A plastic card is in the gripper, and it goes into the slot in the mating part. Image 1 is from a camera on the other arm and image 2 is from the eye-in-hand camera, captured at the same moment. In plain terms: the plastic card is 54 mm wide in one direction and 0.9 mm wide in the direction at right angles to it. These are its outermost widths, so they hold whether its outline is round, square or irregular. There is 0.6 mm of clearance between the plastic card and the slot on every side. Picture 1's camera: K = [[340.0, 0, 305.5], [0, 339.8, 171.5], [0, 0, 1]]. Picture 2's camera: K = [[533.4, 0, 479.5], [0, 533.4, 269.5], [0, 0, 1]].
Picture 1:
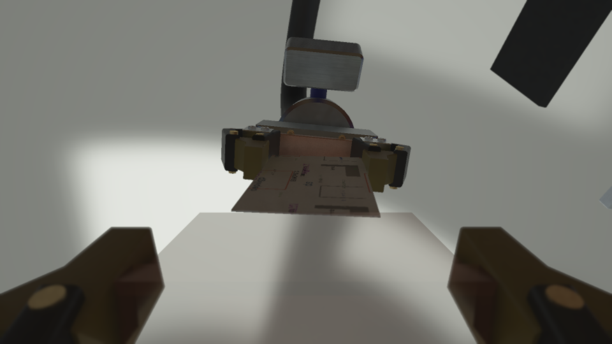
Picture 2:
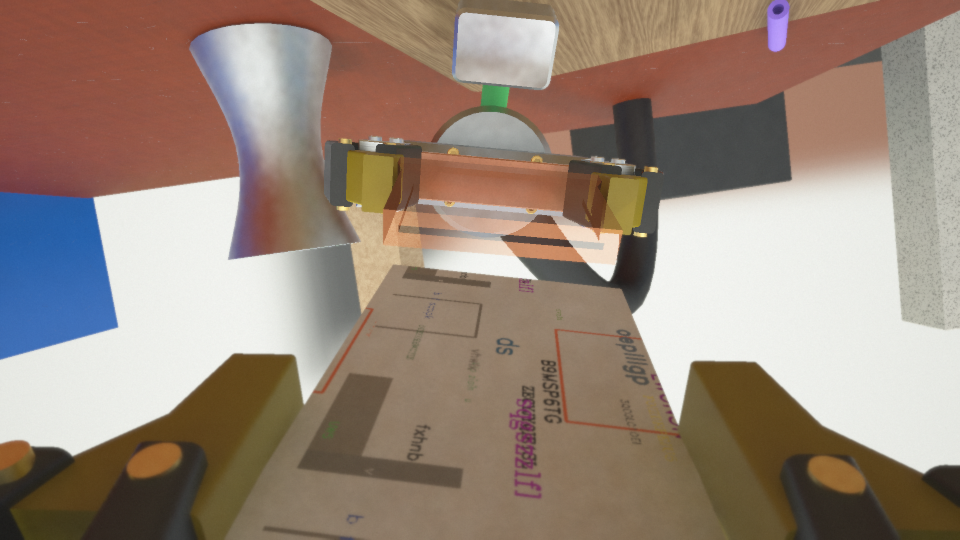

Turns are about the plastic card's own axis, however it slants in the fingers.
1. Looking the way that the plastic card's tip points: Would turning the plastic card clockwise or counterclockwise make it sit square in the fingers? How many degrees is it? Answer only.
Counterclockwise, 5°
